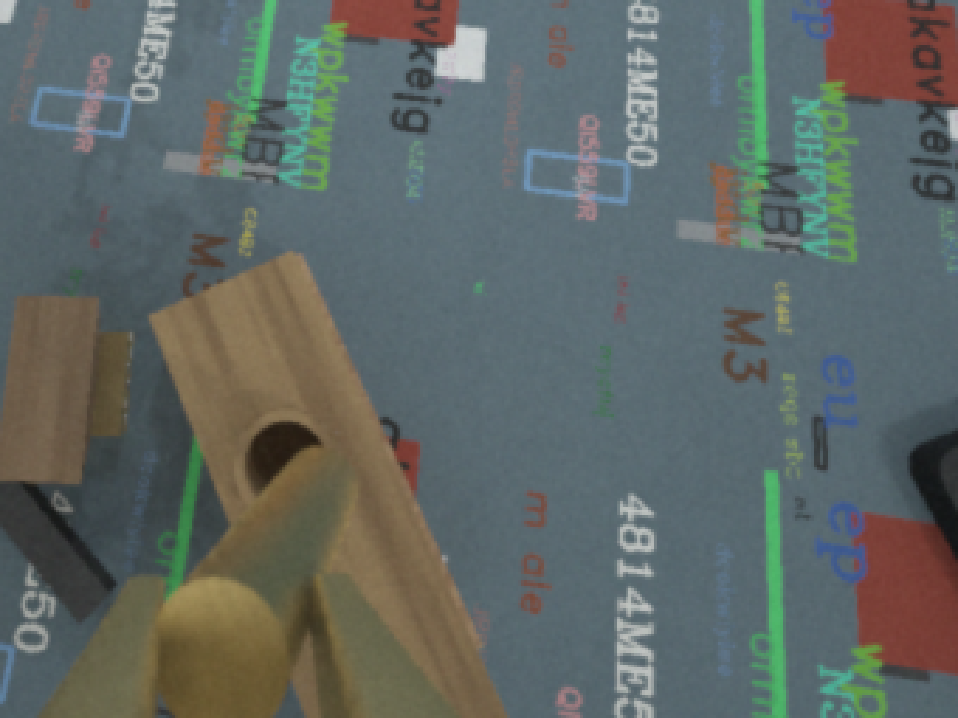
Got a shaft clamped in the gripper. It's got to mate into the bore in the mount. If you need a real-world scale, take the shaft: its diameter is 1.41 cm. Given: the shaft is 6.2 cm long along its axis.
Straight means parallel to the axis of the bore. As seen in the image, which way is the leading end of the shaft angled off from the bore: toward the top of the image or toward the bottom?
top
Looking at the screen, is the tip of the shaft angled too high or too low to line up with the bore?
Too high
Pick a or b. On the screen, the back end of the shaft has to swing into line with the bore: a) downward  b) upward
b
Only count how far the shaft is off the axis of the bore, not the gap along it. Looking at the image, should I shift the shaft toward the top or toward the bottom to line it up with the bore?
Shift it toward the top of the image.
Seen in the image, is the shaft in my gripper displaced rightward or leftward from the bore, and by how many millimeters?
Rightward, 6.6 mm
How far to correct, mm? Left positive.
6.6 mm
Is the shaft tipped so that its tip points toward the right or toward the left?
Its tip points toward the right.
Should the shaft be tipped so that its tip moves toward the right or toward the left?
Its tip should move toward the left.
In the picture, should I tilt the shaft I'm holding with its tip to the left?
Yes
